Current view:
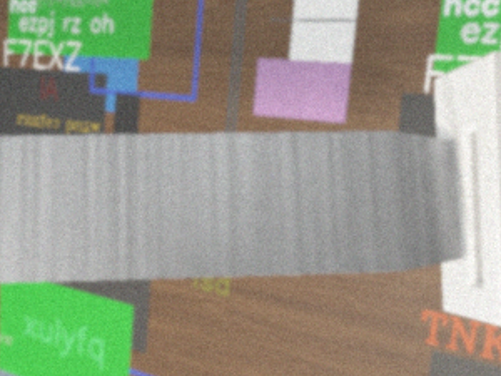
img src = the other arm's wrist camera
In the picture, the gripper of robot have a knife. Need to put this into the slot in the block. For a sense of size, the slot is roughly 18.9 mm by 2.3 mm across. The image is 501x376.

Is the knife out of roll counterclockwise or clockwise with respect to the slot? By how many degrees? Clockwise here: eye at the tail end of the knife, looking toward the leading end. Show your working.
Across its leading end, its midline runs from (452, 142) to (462, 258)
Matched to the slot, that would run from (455, 140) to (458, 258)
So it's rolled about 8° counterclockwise
So: 8 degrees counterclockwise
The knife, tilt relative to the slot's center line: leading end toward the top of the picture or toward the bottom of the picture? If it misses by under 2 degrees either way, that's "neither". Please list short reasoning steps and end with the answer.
Leading end at (457, 199)
50 mm back along its center line: (56, 207)
If it were straight, that would be at (50, 212)
The difference has a component of 5.3 px toward the top of the picture
At about 8.49 px/mm, that's 5.3 / 8.49 = 0.6 mm
Its tail end leans asin(0.6 / 50) = 1° that way, so its leading end points toward the bottom of the picture
So: neither
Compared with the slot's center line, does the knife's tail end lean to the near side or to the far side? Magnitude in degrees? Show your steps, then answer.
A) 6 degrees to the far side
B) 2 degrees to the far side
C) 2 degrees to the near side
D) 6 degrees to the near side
If it were straight, the knife would be seen about 62° from end-on
It's seen about 68° from end-on
Its tail end leans 68 - 62 = 6° to the far side, so its leading end points to the near side
So: A
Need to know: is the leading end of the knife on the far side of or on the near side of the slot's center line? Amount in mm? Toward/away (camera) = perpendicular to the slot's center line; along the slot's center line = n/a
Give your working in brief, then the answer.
Leading end at (457, 199), slot at (472, 206)
Gap along the axis ≈ 1.1 mm
Pushed straight in, it lands at (465, 199)
Its miss has a component of 7.3 px to the far side
Scale that way ≈ 4.04 px/mm
Offset = 7.3 / 4.04 = 1.8 mm
So: 1.8 mm to the far side
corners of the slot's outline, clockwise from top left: (465, 131), (474, 129), (480, 283), (471, 281)
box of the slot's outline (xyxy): [465, 129, 480, 283]
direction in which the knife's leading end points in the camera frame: [1.00, -0.02, 0.08]
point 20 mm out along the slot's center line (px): (317, 211)
